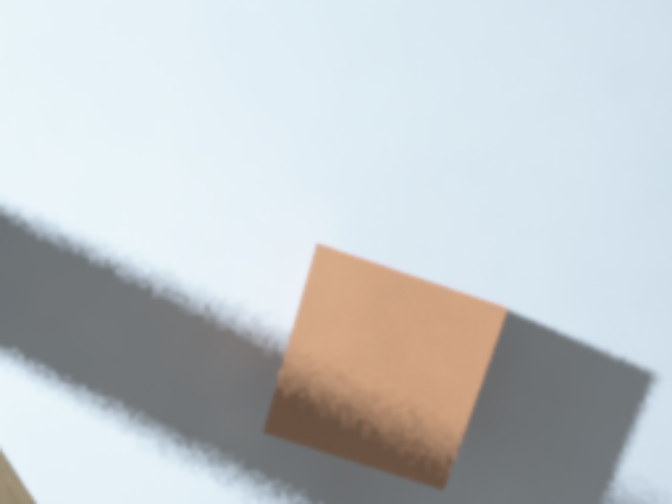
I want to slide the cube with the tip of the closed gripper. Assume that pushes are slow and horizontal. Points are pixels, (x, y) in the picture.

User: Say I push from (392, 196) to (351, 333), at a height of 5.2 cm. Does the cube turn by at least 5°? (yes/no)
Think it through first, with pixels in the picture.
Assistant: In the picture, it goes mostly down.
The center of mass is at (386, 361). Projected to the push's height, it's at (383, 369).
The push's line passes left of the center of mass.
Pushing down, left of the center of mass, turns it counterclockwise.
Answer: yes
